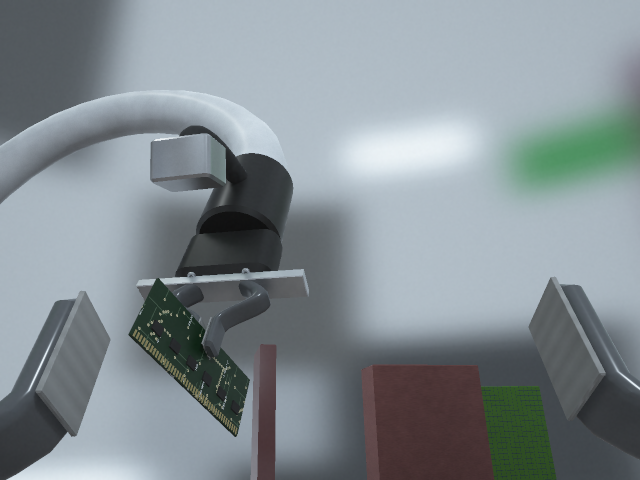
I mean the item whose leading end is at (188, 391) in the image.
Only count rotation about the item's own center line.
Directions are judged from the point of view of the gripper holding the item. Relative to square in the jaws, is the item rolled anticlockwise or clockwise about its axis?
clockwise

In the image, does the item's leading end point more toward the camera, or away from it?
toward
